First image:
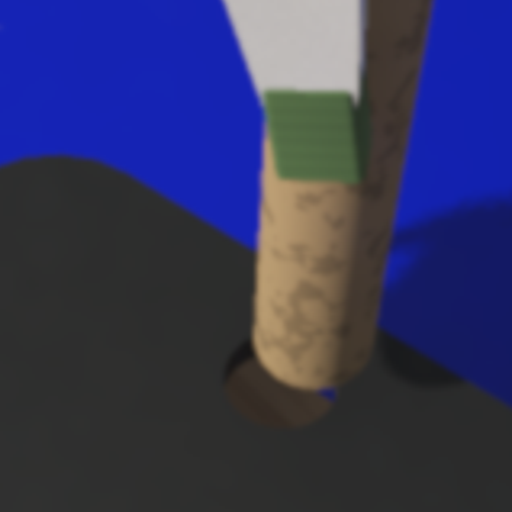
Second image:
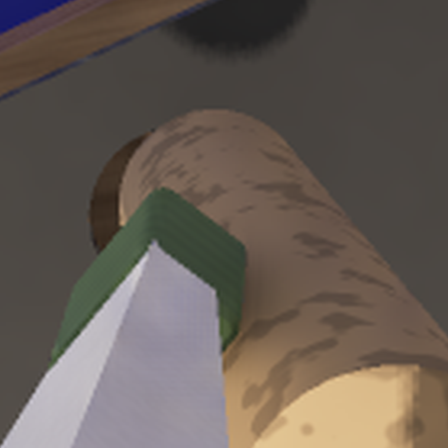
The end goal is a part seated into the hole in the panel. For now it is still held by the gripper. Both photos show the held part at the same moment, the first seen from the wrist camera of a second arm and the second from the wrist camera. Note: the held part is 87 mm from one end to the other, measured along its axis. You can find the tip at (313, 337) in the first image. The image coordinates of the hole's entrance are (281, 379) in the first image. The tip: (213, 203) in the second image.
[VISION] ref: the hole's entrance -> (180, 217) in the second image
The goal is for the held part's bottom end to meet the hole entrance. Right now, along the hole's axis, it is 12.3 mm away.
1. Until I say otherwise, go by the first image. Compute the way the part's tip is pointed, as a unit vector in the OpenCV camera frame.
[-0.03, 0.47, 0.88]
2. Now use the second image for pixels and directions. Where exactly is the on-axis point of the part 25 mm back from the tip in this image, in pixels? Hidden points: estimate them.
(247, 264)
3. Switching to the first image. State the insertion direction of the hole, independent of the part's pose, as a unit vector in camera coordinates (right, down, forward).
[-0.04, 0.52, 0.85]
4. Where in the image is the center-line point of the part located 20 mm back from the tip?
(322, 261)
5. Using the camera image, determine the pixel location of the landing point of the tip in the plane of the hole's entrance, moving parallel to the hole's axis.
(308, 383)
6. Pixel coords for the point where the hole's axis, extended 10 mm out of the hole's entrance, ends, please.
(284, 342)
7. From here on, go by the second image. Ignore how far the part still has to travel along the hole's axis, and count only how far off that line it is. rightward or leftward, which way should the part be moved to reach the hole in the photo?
leftward
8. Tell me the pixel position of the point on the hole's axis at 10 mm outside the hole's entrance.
(185, 234)
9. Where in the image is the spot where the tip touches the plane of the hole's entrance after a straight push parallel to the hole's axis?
(205, 183)
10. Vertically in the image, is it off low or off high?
High
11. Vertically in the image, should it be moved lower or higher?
Lower
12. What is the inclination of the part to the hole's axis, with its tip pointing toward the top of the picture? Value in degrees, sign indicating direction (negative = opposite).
+2
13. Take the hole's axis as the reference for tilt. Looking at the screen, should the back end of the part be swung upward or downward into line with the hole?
upward
